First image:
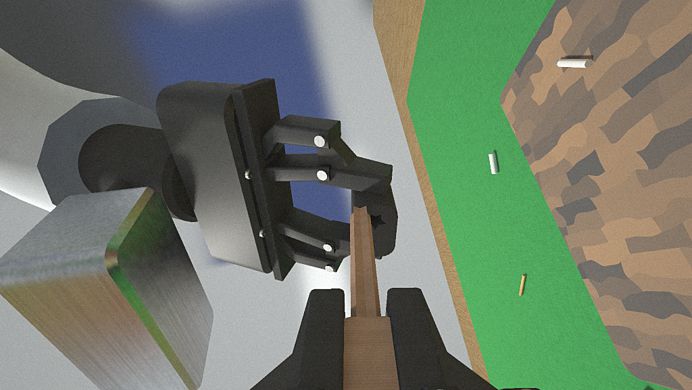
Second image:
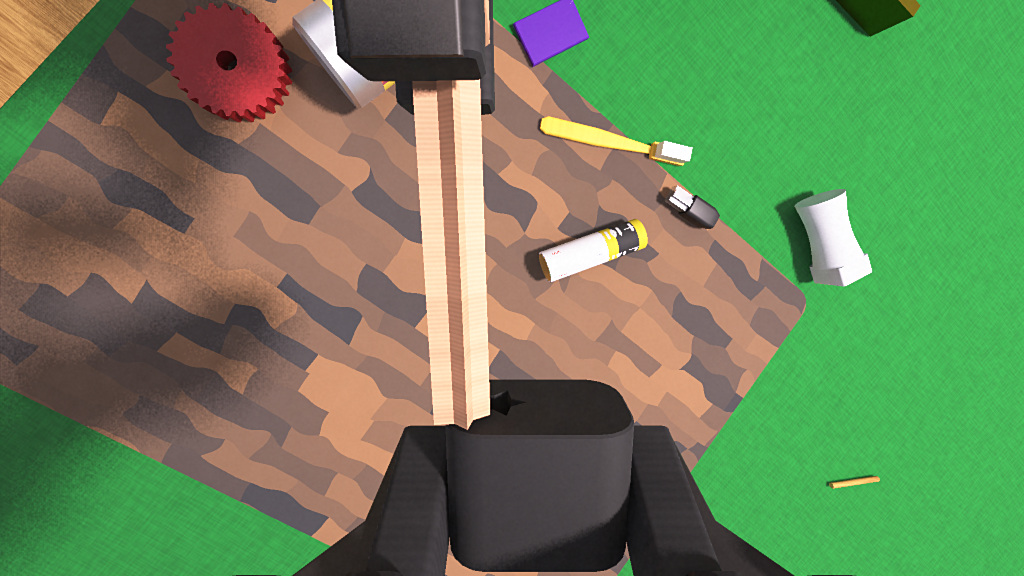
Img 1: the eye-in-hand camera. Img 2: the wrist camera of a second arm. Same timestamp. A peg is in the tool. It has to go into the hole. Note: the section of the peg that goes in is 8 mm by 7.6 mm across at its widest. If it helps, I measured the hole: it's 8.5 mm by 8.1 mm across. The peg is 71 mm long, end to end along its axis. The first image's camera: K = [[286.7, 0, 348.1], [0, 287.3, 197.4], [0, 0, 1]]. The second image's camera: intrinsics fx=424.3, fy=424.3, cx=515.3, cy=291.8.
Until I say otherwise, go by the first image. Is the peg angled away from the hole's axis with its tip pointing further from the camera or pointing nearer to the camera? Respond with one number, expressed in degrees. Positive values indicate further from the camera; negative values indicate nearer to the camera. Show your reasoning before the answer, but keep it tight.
Tip at (360, 212)
50 mm back along its center line: (367, 332)
If it were straight, that would be at (367, 334)
The difference has a component of 1.7 px nearer to the camera
At about 2.37 px/mm, that's 1.7 / 2.37 = 0.7 mm
Its back end leans asin(0.7 / 50) = 1° that way, so its tip points further from the camera
So: 1
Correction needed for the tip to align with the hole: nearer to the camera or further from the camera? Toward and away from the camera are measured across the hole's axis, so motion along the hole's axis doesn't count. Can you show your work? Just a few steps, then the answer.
The first image: tip at (360, 212), hole at (375, 221)
The second image: tip at (460, 416), hole at (498, 402)
Let g be the gap along the axis, d the offset away from the first image's camera, and s the offset to the right in the first image
s ≈ -5.9 mm
In the first image it looks -4.0 mm out along the axis: 0.62 g + 0.78 d + 0.03 s = -4.0
In the second image it looks -1.8 mm out along the axis: 0.89 g + 0.02 d + 0.46 s = -1.8
Solving: g = 1.2 mm, d = -5.8 mm
So: further
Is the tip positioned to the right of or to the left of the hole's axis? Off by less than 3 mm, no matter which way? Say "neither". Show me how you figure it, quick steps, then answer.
Tip at (360, 212), hole at (375, 221)
Gap along the axis ≈ 1.1 mm
Pushed straight in, it lands at (359, 211)
Its miss has a component of 14.7 px to the left
Scale that way ≈ 2.51 px/mm
Offset = 14.7 / 2.51 = 5.9 mm
So: left
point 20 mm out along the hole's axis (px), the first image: (380, 257)
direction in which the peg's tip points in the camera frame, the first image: [0.00, -0.54, 0.84]
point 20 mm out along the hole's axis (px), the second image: (497, 277)
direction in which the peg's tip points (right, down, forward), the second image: [0.01, 0.97, 0.22]
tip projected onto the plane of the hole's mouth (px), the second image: (461, 423)
